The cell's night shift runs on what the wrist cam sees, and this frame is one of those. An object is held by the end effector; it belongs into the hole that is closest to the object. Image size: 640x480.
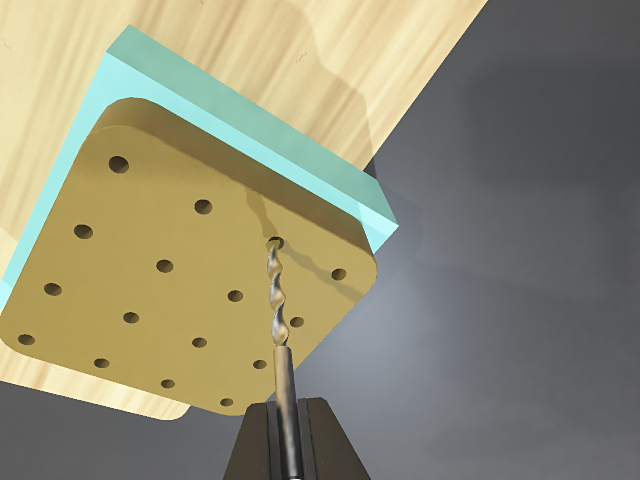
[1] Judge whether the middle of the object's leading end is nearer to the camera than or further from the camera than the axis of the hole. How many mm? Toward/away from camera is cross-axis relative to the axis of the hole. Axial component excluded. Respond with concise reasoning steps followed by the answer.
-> Leading end at (272, 242), hole at (276, 243)
Gap along the axis ≈ 1.7 mm
Pushed straight in, it lands at (272, 239)
Its miss has a component of 3.8 px nearer to the camera
Scale that way ≈ 2.68 px/mm
Offset = 3.8 / 2.68 = 1.4 mm
Answer: 1.4 mm nearer
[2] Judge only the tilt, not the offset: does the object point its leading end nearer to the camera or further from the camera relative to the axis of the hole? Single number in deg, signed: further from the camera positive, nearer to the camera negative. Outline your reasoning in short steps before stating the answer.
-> If it were straight, the object would be seen about 35° from end-on
It's seen about 43° from end-on
Its back end leans 43 - 35 = 8° further from the camera, so its leading end points nearer to the camera
Answer: -8
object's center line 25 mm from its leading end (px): (278, 306)
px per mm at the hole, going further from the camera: 2.7
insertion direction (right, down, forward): [-0.13, -0.59, 0.80]
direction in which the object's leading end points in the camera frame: [-0.13, -0.69, 0.71]
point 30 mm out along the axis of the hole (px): (282, 309)
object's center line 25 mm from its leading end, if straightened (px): (277, 297)
